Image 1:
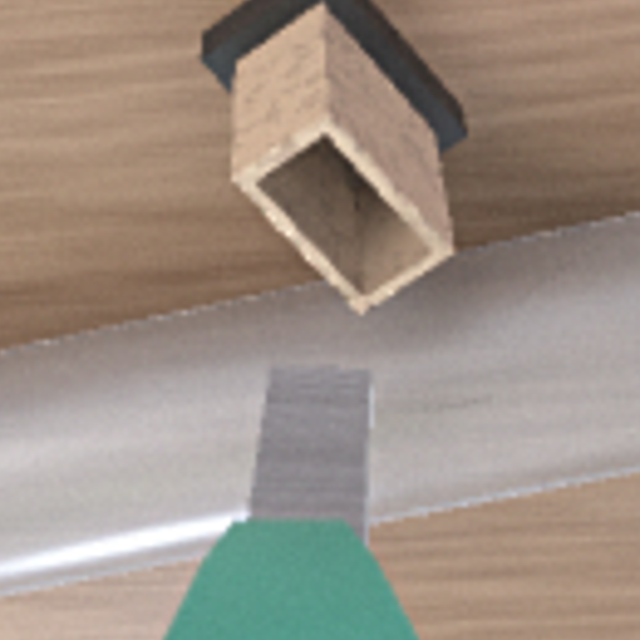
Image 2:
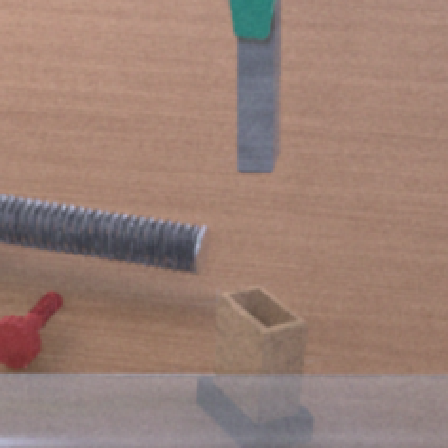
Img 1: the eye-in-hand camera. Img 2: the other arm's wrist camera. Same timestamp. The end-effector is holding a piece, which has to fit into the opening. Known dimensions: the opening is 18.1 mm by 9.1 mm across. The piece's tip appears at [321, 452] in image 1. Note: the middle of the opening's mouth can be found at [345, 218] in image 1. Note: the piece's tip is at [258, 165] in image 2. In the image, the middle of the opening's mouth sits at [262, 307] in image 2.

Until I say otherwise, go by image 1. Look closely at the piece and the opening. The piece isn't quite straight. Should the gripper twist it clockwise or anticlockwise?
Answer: anticlockwise
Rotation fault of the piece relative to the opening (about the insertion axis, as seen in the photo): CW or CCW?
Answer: CW
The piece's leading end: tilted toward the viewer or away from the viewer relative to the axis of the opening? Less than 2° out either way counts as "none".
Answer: away
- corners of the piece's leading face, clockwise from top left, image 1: [281, 369], [361, 372], [359, 532], [282, 529]
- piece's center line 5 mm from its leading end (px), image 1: [317, 487]
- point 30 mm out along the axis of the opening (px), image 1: [359, 402]
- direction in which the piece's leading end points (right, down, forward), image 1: [0.09, -0.38, 0.92]
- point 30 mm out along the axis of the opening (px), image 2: [271, 193]
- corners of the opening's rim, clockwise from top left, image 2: [227, 294], [258, 287], [298, 320], [266, 327]
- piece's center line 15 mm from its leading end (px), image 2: [259, 100]
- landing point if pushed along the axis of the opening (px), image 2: [247, 305]
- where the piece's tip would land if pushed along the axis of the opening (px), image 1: [310, 218]
